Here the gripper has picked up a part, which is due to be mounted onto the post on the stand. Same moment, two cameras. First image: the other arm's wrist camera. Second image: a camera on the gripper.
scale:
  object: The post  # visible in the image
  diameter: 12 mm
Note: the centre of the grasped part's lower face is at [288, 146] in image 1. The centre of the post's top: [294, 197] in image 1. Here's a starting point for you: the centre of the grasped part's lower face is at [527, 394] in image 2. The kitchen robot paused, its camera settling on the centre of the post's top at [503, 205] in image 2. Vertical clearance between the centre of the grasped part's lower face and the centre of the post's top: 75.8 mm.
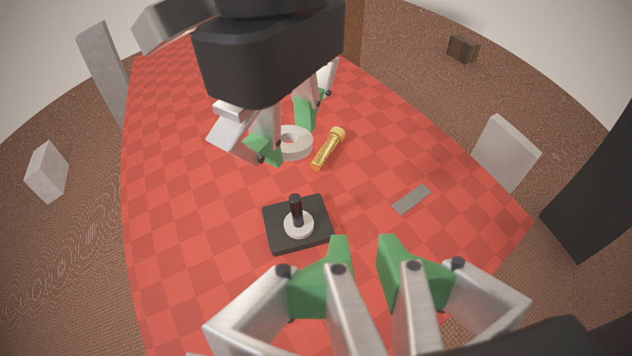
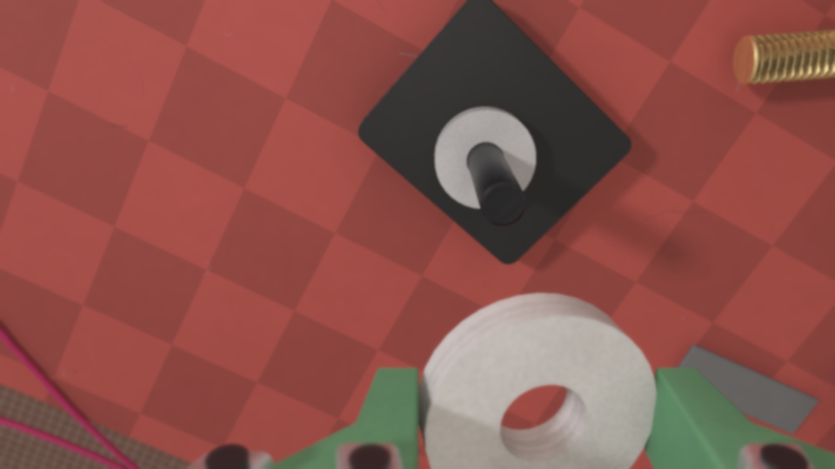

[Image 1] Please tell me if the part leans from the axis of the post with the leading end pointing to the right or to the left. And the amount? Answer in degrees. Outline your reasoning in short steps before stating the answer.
Leading end at [288, 146]
10 mm back along its center line: [288, 134]
If it were straight, that would be at [287, 135]
The difference has a component of 1.6 px to the right
At about 1.48 px/mm, that's 1.6 / 1.48 = 1.1 mm
Its rear end leans asin(1.1 / 10) = 6° that way, so its leading end points to the left
=> 6 deg left
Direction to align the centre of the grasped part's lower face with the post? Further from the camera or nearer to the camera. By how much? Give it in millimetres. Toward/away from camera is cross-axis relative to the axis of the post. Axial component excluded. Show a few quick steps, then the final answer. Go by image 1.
Image 1: leading end at [288, 146], post at [294, 197]
Image 2: leading end at [527, 394], post at [503, 205]
Let g be the gap along the axis, d the offset away from image 1's camera, and s the offset to the right in image 1
s ≈ 1.2 mm
In image 1 it looks 36.1 mm out along the axis: 0.57 g + 0.83 d = 36.1
In image 2 it looks -7.3 mm across the axis (right is positive): 0.95 d + 0.31 s = -7.3
Solving: g = 75.1 mm, d = -8.1 mm
=> 8.1 mm further
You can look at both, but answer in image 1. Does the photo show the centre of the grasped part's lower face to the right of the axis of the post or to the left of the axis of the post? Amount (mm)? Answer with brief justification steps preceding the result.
Leading end at [288, 146], post at [294, 197]
Gap along the axis ≈ 75.8 mm
Pushed straight on, it lands at [297, 204]
Its miss has a component of 1.3 px to the right
Scale that way ≈ 1.06 px/mm
Offset = 1.3 / 1.06 = 1.2 mm
=> 1.2 mm right
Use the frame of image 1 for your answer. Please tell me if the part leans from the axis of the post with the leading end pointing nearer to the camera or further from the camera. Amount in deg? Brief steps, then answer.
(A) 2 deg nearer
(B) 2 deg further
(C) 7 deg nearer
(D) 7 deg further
If it were straight, the part would be seen about 46° from end-on
It's seen about 53° from end-on
Its rear end leans 53 - 46 = 7° further from the camera, so its leading end points nearer to the camera
=> C
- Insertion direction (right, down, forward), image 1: [0.01, 0.61, 0.79]
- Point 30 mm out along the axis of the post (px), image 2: [520, 246]
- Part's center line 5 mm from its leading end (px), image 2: [538, 414]
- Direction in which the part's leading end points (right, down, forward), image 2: [-0.17, -0.33, 0.93]
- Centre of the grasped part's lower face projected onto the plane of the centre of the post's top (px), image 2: [482, 227]
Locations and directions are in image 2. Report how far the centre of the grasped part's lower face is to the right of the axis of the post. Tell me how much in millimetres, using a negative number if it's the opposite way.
-7.1
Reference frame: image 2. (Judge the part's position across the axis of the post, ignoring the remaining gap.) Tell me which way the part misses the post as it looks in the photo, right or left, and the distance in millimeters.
Left, 7.1 millimeters
